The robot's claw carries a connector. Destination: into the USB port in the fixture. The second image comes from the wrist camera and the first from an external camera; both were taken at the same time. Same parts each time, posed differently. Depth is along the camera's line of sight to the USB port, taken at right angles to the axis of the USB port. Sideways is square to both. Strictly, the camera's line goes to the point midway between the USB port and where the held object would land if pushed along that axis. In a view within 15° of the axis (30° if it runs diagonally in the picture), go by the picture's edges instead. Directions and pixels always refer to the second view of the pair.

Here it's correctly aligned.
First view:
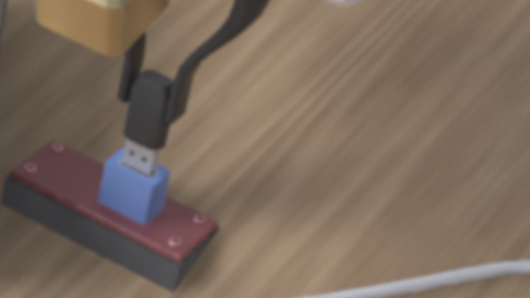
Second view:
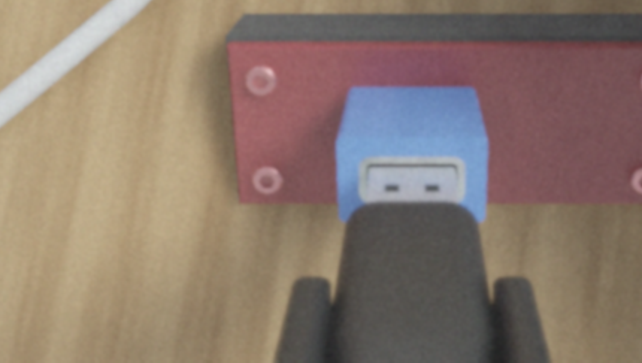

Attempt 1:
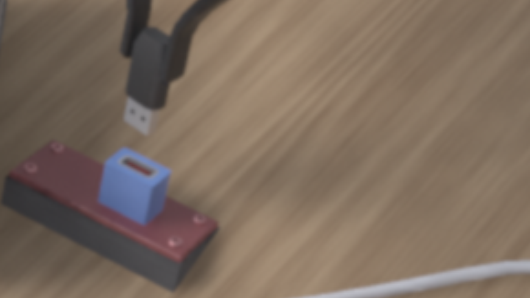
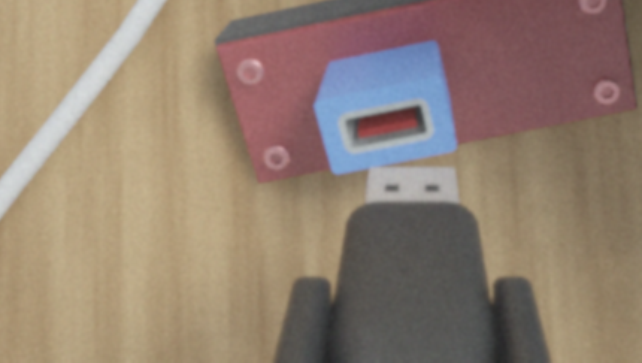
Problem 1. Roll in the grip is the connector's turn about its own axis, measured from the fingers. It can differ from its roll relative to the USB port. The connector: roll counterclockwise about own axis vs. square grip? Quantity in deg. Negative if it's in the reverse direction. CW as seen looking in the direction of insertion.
0
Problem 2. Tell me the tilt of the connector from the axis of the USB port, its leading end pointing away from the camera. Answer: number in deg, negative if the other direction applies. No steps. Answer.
0
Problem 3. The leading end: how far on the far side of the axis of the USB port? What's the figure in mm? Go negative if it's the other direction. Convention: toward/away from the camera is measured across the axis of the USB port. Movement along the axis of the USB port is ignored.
0.9
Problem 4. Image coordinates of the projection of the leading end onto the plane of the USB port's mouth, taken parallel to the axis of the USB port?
(412, 132)

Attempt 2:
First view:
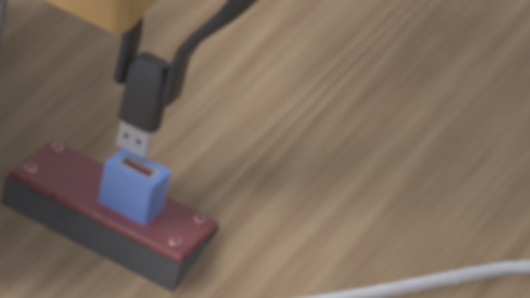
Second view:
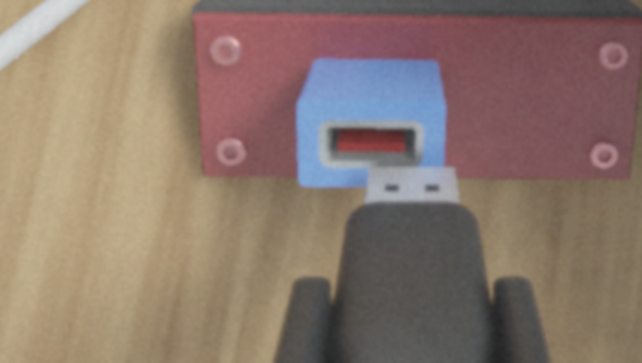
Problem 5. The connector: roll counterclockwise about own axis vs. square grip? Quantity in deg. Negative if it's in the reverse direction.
0
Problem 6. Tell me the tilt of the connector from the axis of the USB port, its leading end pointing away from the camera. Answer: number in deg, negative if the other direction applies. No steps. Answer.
-2
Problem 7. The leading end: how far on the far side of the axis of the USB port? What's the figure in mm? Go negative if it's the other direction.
4.2
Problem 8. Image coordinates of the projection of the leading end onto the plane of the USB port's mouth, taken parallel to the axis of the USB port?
(411, 171)

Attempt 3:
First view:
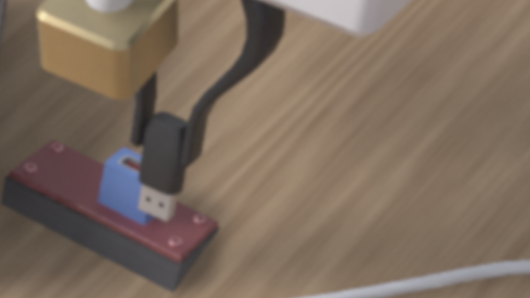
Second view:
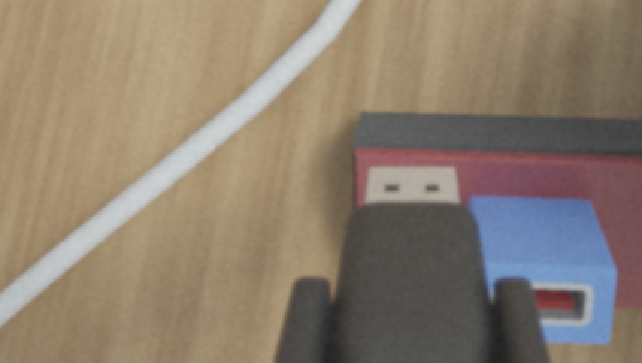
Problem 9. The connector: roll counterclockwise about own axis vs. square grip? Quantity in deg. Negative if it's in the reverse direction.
0
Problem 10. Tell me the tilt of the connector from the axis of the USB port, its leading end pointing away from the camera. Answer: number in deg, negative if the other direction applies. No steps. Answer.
0
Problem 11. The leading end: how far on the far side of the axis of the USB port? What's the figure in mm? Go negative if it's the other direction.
-21.5
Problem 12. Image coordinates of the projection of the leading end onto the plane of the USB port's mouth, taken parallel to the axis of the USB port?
(412, 179)

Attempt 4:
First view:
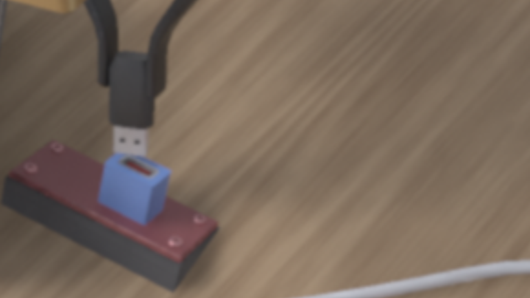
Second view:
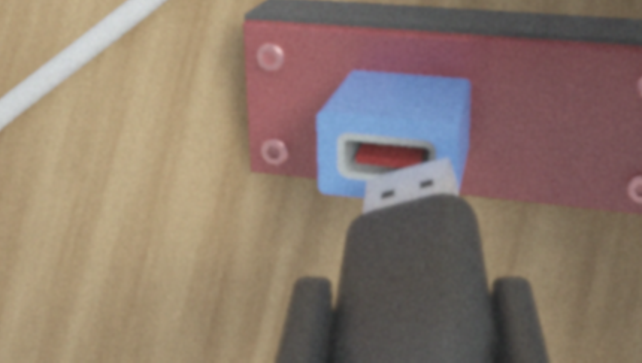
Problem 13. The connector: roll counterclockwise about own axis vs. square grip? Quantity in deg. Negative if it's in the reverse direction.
17
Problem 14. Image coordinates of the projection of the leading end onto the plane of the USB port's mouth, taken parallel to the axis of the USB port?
(416, 168)

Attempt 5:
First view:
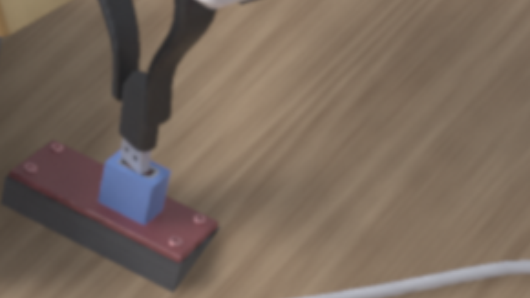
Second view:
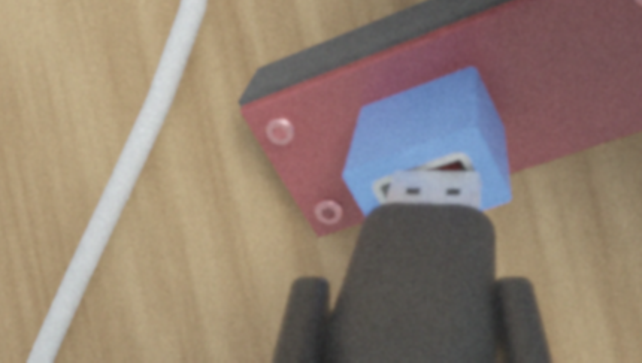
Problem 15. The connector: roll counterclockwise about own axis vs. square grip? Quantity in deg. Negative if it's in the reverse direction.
3
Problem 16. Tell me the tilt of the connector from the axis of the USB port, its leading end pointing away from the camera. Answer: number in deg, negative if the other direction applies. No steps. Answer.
7
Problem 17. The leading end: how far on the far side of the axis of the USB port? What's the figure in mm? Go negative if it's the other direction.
-0.9
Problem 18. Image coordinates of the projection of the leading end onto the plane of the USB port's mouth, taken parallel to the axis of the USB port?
(437, 182)
